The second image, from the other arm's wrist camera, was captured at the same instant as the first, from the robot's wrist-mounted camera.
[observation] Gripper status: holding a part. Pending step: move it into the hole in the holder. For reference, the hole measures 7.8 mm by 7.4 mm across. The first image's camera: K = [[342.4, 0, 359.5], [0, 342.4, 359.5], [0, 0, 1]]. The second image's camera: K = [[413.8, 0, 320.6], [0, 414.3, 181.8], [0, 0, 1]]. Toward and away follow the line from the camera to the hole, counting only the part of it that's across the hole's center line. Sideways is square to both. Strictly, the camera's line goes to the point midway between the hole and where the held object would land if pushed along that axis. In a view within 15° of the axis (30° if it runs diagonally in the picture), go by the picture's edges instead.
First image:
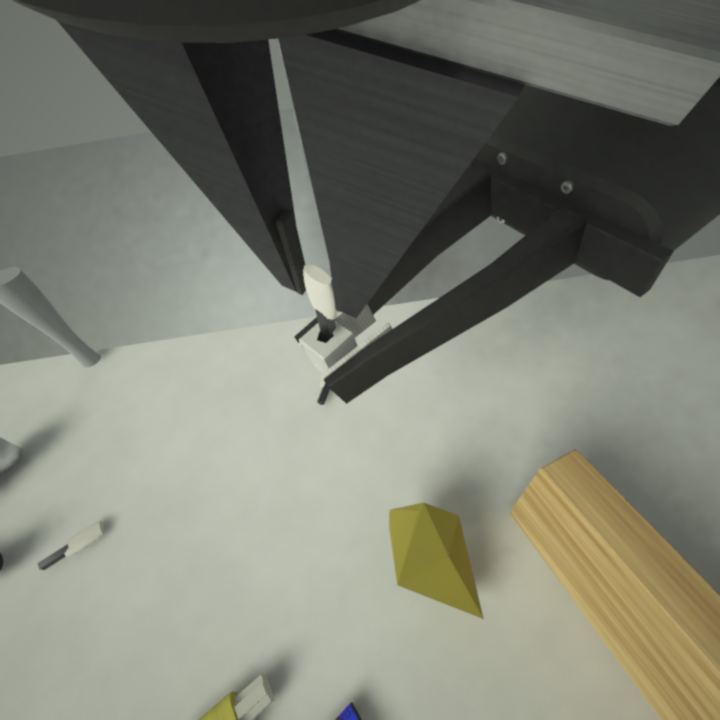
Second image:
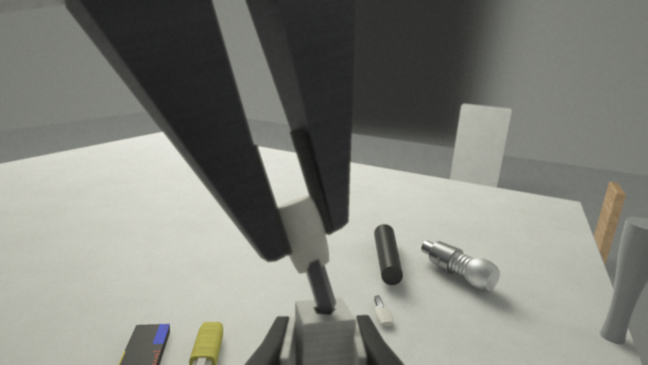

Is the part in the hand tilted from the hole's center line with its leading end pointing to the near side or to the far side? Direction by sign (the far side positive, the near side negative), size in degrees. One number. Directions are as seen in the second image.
4
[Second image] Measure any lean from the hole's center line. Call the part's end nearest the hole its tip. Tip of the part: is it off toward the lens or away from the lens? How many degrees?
Away from the lens, 4°
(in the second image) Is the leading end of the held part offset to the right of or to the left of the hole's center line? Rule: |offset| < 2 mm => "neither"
neither
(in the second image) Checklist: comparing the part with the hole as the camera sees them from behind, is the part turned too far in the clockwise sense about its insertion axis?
No
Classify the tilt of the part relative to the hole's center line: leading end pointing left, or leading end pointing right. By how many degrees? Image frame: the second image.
right, 17°
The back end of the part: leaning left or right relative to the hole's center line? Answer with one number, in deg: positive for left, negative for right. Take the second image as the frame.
17
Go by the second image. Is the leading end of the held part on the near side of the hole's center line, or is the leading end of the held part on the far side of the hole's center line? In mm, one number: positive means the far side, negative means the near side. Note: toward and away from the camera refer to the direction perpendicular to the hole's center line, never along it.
-2.4
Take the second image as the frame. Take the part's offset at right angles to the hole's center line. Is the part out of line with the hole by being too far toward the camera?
Yes
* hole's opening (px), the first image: x=325, y=335
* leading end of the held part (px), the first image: x=327, y=328
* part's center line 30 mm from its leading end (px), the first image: x=320, y=287
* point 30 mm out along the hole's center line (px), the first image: x=299, y=283
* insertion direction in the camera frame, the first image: [0.22, 0.56, 0.80]
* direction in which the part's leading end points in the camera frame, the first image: [0.00, 0.37, 0.93]
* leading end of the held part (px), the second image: x=327, y=307
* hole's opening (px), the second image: x=324, y=309
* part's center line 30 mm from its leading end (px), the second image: x=300, y=224
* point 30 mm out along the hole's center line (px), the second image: x=326, y=222
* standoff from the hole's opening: 2.0 mm
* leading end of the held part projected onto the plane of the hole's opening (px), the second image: x=326, y=313
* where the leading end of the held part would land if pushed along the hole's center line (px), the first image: x=329, y=331
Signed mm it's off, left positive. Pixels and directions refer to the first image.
-2.3 mm
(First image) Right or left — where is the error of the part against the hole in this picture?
Right
